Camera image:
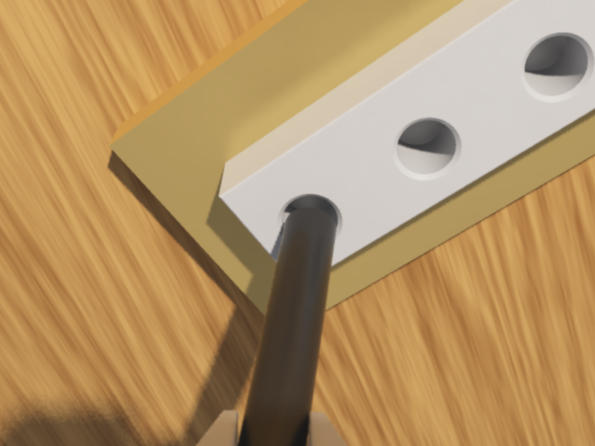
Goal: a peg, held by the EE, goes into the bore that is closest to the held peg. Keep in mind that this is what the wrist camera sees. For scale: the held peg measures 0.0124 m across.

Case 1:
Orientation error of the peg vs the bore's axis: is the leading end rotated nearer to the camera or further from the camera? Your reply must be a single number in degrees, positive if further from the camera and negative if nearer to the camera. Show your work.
If it were straight, the peg would be seen about 30° from end-on
It's seen about 41° from end-on
Its back end leans 41 - 30 = 11° further from the camera, so its leading end points nearer to the camera
So: -11

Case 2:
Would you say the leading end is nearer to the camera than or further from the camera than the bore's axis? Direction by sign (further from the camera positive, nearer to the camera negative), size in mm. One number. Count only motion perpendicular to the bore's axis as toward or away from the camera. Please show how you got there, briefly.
Leading end at [310, 227], bore at [309, 222]
Gap along the axis ≈ 2.9 mm
Pushed straight in, it lands at [310, 221]
Its miss has a component of 1.0 px nearer to the camera
Scale that way ≈ 3.63 px/mm
Offset = 1.0 / 3.63 = 0.3 mm
So: -0.3

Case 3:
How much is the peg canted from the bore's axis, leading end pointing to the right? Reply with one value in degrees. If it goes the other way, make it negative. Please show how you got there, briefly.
Leading end at [310, 227]
50 mm back along its center line: [280, 395]
If it were straight, that would be at [310, 362]
The difference has a component of 30.6 px to the left
At about 5.32 px/mm, that's 30.6 / 5.32 = 5.8 mm
Its back end leans asin(5.8 / 50) = 7° that way, so its leading end points to the right
So: +7
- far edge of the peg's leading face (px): [311, 247]
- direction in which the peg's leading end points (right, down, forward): [0.13, -0.65, 0.75]
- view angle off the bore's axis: 30 degrees
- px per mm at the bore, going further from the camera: 3.6
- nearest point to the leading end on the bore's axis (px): [309, 228]
